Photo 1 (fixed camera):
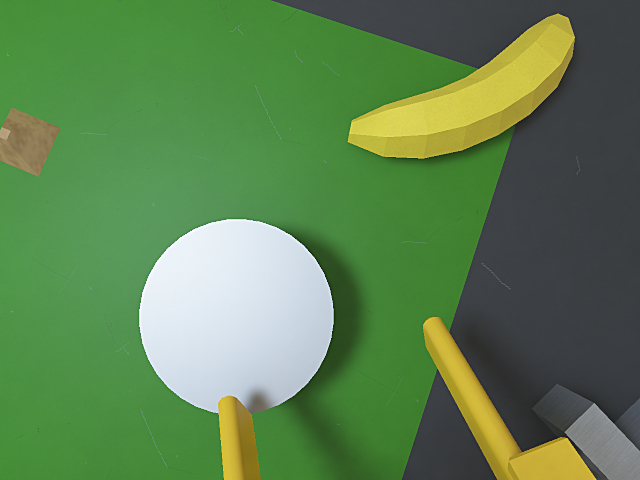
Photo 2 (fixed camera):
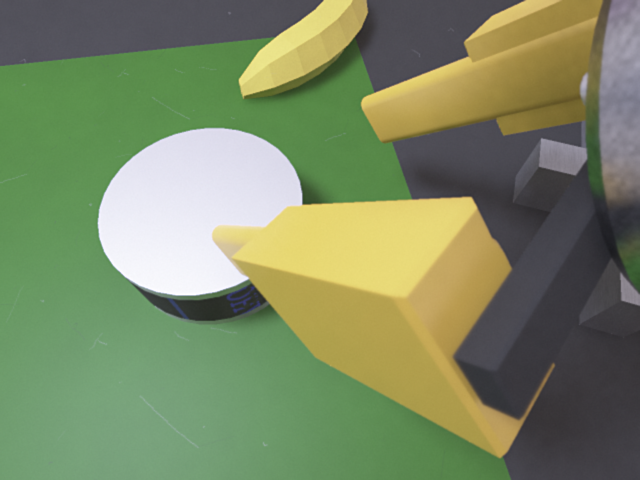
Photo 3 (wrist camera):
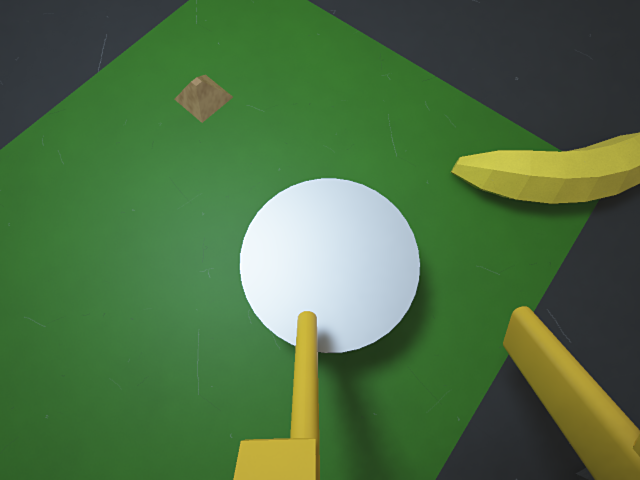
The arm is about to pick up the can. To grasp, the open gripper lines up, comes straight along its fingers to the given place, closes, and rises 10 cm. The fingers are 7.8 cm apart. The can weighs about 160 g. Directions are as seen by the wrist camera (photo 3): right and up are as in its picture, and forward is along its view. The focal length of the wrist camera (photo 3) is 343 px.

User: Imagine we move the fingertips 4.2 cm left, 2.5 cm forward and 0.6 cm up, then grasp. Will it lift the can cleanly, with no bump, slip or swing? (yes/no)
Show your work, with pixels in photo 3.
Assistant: Open fingertips: (230, 305) and (391, 302)
Their height above the table: 2.5 cm
Way in: a finger hits the can at (401, 318).
Answer: no

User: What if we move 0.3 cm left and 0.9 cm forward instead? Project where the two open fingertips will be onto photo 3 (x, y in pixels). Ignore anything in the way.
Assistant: (309, 325) and (486, 321)

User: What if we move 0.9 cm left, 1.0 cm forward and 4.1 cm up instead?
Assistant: (298, 230) and (474, 227)
